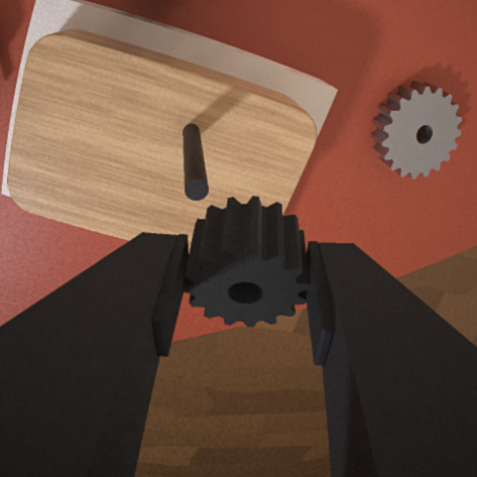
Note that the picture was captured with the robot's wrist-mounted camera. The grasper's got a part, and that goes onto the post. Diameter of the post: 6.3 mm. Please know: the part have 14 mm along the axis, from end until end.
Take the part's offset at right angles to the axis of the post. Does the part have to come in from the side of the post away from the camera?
Yes

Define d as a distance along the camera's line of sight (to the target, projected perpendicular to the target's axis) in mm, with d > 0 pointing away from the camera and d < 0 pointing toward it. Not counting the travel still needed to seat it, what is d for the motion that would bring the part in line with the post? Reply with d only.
-2

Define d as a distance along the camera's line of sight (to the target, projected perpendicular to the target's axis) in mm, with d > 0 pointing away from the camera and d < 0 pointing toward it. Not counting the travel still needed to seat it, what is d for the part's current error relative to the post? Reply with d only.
2

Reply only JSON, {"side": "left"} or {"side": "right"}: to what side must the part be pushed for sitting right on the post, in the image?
{"side": "left"}

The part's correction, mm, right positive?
-9 mm

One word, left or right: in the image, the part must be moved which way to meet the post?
left

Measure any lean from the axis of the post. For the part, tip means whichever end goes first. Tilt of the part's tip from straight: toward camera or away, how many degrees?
Toward, 9°

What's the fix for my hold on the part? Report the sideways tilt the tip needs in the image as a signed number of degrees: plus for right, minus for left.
-12°

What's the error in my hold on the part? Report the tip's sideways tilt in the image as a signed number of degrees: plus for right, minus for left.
12°

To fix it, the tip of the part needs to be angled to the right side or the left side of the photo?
It needs to be angled to the left side.
